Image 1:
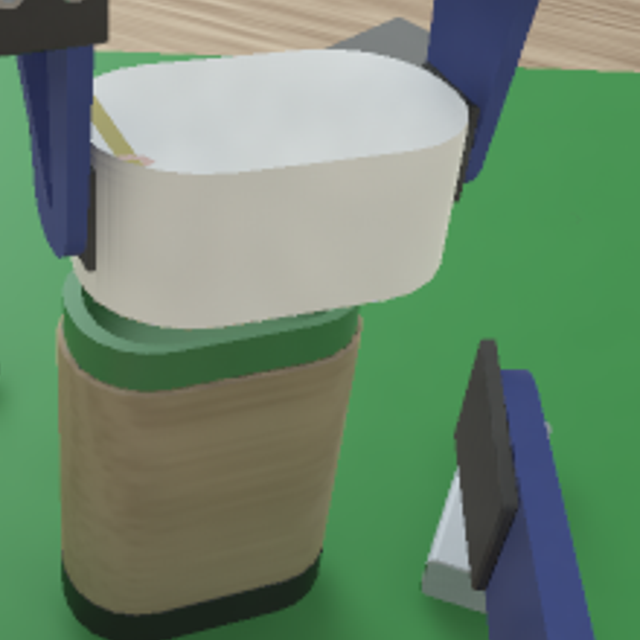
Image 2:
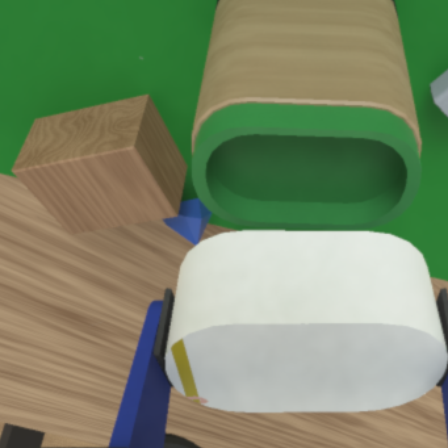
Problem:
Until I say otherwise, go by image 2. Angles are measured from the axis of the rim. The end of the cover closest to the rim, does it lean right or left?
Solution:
It leans left.
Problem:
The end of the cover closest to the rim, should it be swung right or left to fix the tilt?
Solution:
It should be swung right.
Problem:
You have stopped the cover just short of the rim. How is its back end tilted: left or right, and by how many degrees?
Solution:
Right, 2°
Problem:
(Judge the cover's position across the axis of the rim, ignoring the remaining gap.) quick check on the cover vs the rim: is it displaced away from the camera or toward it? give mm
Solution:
away from the camera, 16.1 mm
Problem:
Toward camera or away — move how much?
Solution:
16.1 mm toward the camera.
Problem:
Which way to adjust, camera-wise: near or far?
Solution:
Near.
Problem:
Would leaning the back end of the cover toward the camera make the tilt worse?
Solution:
Yes
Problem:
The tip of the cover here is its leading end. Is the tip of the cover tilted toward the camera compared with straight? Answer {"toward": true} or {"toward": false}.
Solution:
{"toward": false}
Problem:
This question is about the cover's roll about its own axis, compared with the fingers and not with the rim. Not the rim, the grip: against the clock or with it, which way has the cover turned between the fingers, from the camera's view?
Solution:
with
